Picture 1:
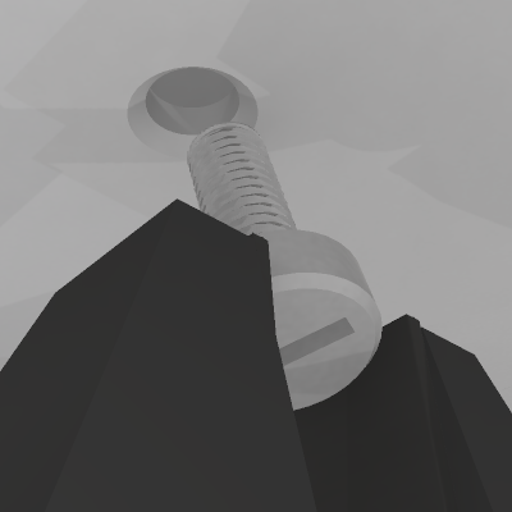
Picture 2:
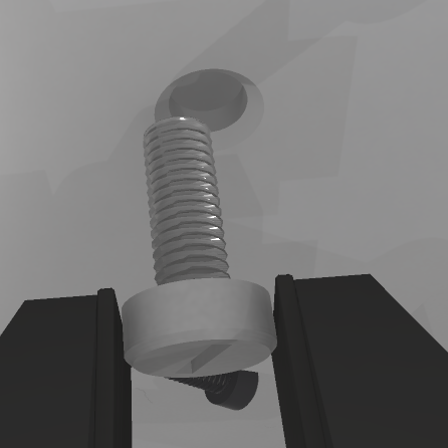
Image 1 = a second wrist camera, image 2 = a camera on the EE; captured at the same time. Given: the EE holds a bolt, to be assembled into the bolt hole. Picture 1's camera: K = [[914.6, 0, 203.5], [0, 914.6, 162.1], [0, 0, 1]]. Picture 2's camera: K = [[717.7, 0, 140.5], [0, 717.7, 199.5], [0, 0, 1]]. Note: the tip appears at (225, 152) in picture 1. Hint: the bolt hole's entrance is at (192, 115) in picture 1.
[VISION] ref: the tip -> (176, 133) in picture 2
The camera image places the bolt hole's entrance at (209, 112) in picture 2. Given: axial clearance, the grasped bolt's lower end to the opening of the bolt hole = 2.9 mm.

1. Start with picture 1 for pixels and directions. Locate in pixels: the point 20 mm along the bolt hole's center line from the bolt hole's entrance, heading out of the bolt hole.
(194, 284)
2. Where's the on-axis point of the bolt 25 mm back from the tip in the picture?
(284, 339)
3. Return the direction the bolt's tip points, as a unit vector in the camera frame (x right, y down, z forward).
[-0.16, -0.58, 0.80]
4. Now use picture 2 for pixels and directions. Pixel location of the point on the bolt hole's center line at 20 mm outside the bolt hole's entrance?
(226, 246)
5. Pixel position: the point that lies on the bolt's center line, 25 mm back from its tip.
(199, 345)
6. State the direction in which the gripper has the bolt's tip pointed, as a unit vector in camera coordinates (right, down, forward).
[-0.07, -0.88, 0.46]
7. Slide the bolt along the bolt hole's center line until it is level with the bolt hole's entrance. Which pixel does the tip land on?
(174, 117)
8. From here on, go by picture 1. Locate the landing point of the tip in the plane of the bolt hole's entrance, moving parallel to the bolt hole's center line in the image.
(224, 132)
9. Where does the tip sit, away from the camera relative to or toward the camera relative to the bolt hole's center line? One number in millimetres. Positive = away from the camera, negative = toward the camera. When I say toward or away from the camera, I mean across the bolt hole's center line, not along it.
3
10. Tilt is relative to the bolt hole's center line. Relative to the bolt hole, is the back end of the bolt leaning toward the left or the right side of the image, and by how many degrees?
Toward the right side, 9 degrees
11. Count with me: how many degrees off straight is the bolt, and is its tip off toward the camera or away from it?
12 degrees, away from the camera.
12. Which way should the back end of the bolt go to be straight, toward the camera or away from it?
Away from the camera, by 12°.
